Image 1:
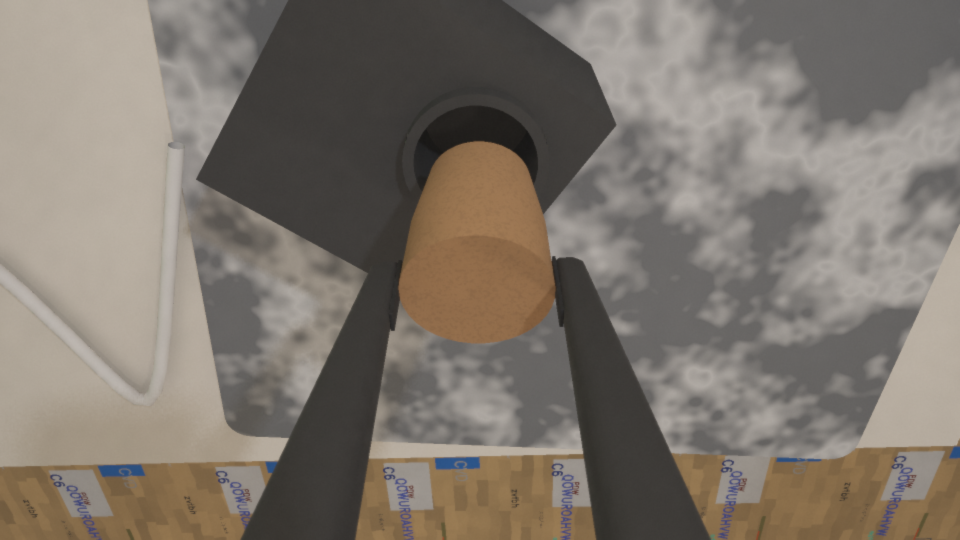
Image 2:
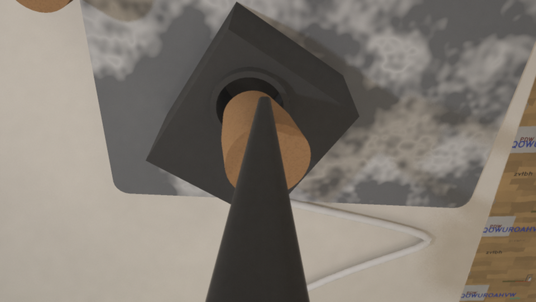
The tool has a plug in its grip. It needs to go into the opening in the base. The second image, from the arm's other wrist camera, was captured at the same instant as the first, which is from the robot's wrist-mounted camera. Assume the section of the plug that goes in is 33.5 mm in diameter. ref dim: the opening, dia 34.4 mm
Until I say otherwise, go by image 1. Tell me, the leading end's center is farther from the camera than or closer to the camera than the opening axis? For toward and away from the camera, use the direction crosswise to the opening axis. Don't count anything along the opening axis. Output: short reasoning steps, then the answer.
Image 1: leading end at (479, 183), opening at (475, 165)
Image 2: leading end at (250, 116), opening at (249, 109)
Let g be the gap along the axis, d the offset away from image 1's camera, and s the offset to the right in image 1
s ≈ 1.1 mm
In image 1 it looks 4.7 mm out along the axis: 0.41 g + 0.91 d - 0.01 s = 4.7
In image 2 it looks 3.3 mm out along the axis: 0.45 g - 0.08 d - 0.89 s = 3.3
Solving: g = 9.7 mm, d = 0.8 mm
Answer: farther

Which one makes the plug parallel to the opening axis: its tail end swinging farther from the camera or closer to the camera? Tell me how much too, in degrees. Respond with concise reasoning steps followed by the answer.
Leading end at (479, 183)
30 mm back along its center line: (477, 262)
If it were straight, that would be at (479, 240)
The difference has a component of 24.1 px farther from the camera
At about 3.68 px/mm, that's 24.1 / 3.68 = 6.5 mm
Its tail end leans asin(6.5 / 30) = 13° that way, so its leading end points closer to the camera
Answer: closer, 13°

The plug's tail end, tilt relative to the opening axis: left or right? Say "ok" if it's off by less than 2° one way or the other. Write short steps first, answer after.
Leading end at (479, 183)
30 mm back along its center line: (477, 262)
If it were straight, that would be at (479, 240)
The difference has a component of 1.1 px left
At about 4.29 px/mm, that's 1.1 / 4.29 = 0.3 mm
Its tail end leans asin(0.3 / 30) = 1° that way, so its leading end points right
Answer: ok
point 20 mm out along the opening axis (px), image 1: (475, 198)
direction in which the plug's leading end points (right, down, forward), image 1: [0.02, -0.71, 0.71]
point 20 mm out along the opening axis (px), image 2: (248, 128)
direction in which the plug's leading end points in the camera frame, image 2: [-0.21, -0.53, 0.82]
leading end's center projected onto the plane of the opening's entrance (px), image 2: (251, 107)
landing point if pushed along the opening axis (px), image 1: (479, 168)
